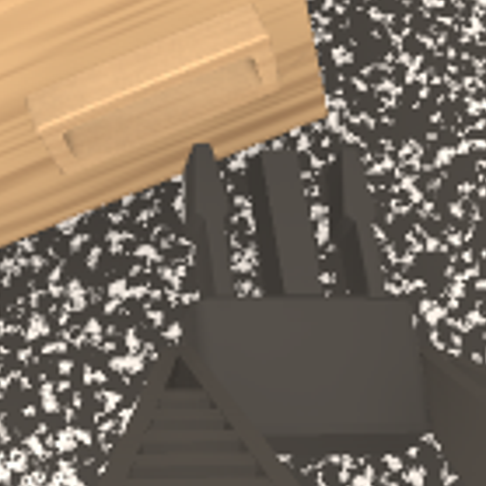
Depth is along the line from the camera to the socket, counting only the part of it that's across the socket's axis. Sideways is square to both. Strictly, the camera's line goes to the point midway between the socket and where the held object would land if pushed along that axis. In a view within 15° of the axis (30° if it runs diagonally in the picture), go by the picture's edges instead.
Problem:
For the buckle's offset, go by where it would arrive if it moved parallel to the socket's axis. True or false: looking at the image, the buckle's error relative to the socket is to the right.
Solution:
True
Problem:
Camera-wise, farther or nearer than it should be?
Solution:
Farther
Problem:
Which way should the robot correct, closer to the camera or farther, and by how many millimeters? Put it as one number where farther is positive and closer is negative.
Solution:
-13.3 mm
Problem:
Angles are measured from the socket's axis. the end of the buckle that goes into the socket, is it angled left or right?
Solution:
right
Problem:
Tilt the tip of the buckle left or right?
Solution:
Left
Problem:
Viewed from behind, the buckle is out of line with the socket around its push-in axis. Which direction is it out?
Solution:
Clockwise
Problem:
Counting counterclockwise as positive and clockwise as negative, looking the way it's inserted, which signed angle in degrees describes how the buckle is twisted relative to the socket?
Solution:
-24°
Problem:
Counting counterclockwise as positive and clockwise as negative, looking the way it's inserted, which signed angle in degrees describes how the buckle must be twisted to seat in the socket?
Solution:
24°
